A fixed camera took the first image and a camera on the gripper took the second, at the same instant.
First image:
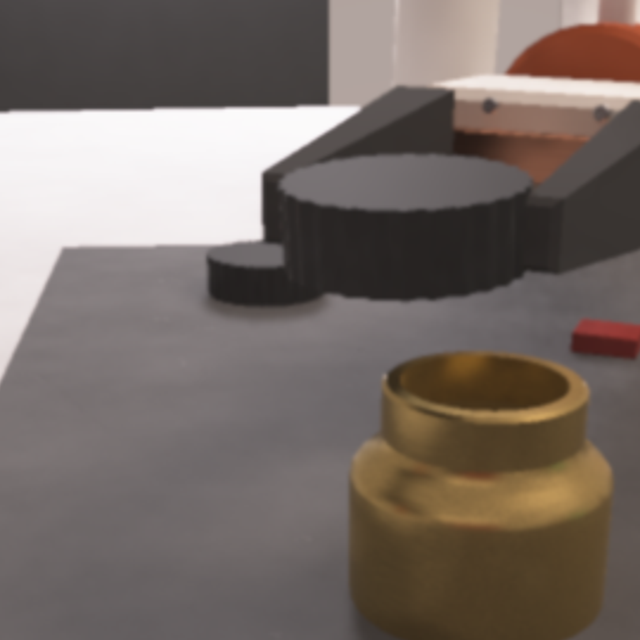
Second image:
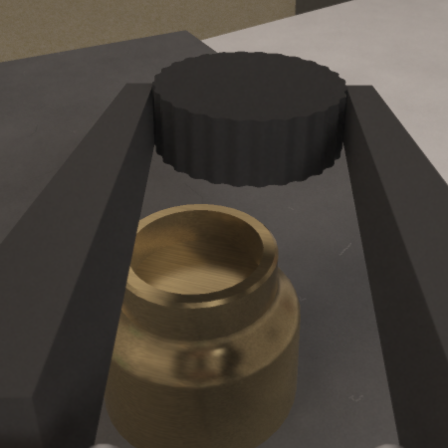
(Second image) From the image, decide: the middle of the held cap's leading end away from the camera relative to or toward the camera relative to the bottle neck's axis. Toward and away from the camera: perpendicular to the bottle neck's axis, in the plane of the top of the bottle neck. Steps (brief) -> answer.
The second image: bottom at (248, 141), bottle neck at (196, 248)
The first image: bottom at (407, 263), bottle neck at (485, 381)
Let g be the gap along the axis, d the offset away from the second image's camera, and s the offset to the right in the second image
s ≈ 15.6 mm
In the second image it looks 29.4 mm out along the axis: 0.79 g + 0.61 d - 0.03 s = 29.4
In the first image it looks 24.8 mm out along the axis: 0.94 g - 0.32 d + 0.08 s = 24.8
Solving: g = 29.0 mm, d = 11.5 mm
Answer: away

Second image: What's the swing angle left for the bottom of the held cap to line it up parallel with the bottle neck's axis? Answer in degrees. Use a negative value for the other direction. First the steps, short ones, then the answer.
Bottom at (248, 141)
10 mm back along its center line: (249, 109)
If it were straight, that would be at (248, 109)
The difference has a component of 0.8 px right
At about 3.58 px/mm, that's 0.8 / 3.58 = 0.2 mm
Its top leans asin(0.2 / 10) = 1° that way, so its bottom points left
Answer: -1

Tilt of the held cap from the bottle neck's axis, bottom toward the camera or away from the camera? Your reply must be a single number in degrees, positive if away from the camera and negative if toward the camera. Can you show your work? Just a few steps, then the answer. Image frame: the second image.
If it were straight, the held cap would be seen about 61° from end-on
It's seen about 64° from end-on
Its top leans 64 - 61 = 3° away from the camera, so its bottom points toward the camera
Answer: -3
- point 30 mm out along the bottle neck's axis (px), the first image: (490, 253)
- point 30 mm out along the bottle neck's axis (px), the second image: (192, 159)
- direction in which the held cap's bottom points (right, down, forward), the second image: [-0.03, 0.90, 0.43]
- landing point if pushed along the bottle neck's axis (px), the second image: (248, 224)
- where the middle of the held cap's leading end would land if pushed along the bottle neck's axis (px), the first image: (405, 389)
